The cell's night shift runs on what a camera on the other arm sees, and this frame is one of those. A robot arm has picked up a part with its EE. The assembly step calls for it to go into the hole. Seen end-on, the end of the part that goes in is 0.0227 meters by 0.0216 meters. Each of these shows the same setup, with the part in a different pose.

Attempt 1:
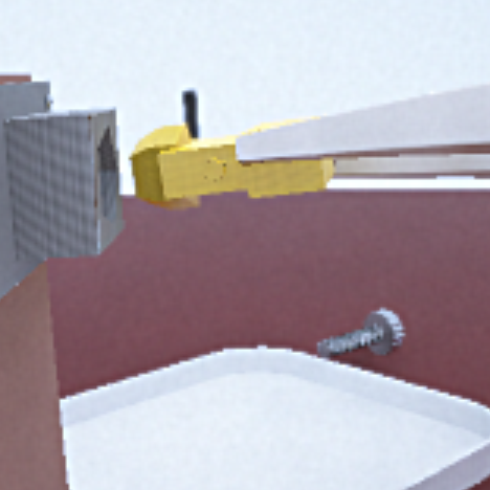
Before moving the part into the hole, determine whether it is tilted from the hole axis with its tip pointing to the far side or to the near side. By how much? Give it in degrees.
far side, 8 deg
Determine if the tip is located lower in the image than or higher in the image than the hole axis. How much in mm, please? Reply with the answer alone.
0 mm
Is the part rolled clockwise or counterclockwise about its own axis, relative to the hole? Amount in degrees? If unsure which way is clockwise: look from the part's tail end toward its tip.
0 deg
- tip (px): [139, 173]
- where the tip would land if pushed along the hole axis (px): [126, 173]

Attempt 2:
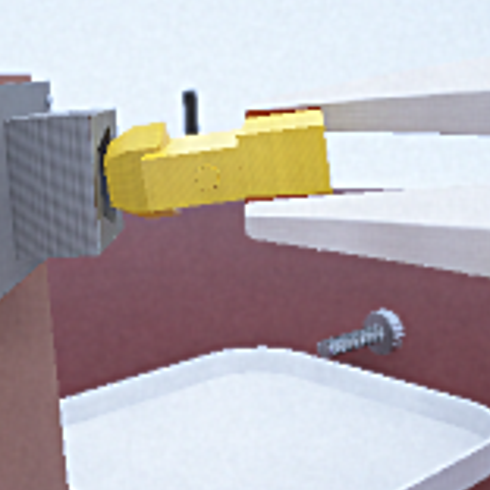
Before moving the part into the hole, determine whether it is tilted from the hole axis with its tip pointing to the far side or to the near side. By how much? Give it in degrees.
far side, 3 deg
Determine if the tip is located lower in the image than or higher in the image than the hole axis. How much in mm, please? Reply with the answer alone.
lower, 1 mm
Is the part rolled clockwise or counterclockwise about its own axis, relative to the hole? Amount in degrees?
counterclockwise, 3 deg
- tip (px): [114, 178]
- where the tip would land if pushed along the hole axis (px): [105, 179]

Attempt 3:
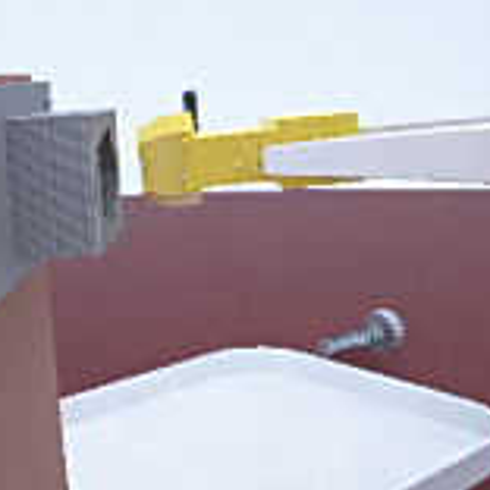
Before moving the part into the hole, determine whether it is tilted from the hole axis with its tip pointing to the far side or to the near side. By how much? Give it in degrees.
near side, 7 deg
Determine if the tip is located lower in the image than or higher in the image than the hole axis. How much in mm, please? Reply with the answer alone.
higher, 2 mm
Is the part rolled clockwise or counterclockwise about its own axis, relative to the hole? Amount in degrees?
clockwise, 2 deg
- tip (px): [140, 165]
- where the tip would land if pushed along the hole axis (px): [110, 167]

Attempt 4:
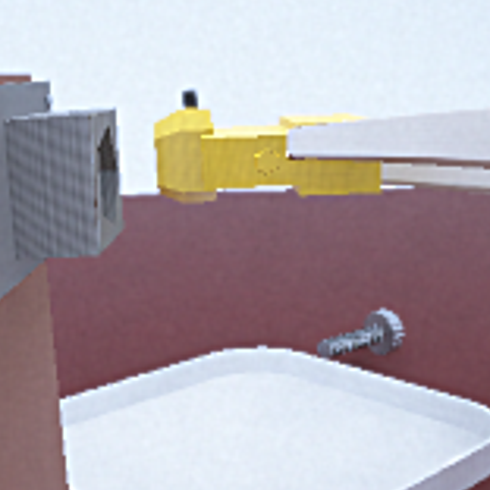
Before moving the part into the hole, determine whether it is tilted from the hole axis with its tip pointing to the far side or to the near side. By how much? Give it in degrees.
near side, 6 deg
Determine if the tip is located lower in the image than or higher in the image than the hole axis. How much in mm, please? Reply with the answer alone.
higher, 4 mm
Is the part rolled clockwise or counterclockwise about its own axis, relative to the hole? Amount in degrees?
0 deg
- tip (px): [156, 159]
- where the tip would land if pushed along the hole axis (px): [107, 161]

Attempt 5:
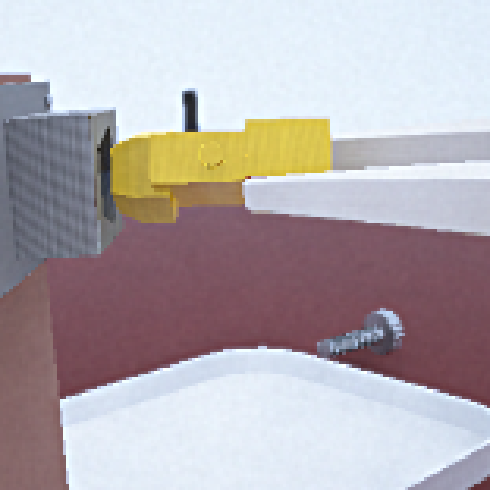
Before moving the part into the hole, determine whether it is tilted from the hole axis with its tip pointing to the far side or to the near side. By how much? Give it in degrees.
0 deg
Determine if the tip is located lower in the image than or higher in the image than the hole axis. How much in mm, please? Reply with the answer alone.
0 mm
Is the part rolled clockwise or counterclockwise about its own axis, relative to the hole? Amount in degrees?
clockwise, 16 deg
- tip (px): [116, 175]
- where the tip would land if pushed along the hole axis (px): [108, 175]

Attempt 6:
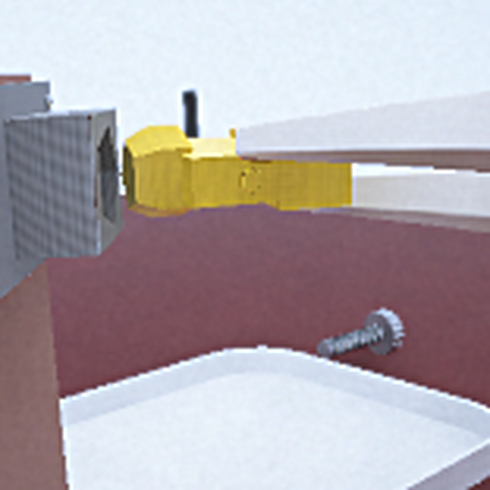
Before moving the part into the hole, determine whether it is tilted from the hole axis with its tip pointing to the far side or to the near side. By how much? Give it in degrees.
near side, 21 deg
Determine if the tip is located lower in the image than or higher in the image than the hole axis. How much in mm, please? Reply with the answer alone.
0 mm
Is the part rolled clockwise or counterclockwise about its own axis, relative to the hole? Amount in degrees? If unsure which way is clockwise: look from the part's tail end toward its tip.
counterclockwise, 3 deg
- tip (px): [128, 176]
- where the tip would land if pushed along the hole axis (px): [108, 177]

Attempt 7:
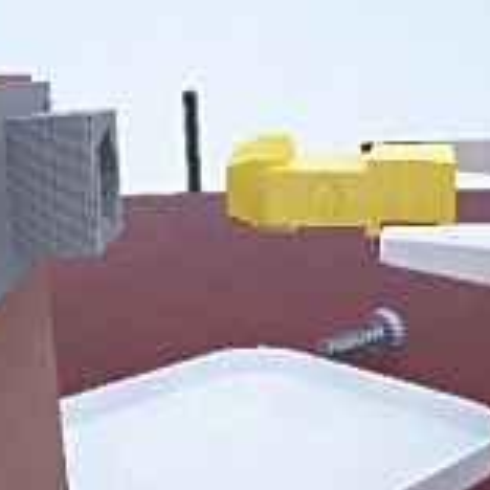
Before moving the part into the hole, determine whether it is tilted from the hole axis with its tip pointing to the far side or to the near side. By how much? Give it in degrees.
far side, 9 deg
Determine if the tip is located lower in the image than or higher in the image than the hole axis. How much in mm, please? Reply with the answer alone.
lower, 3 mm
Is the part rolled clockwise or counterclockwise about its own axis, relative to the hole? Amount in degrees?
counterclockwise, 1 deg
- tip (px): [233, 186]
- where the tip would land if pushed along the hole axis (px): [104, 191]
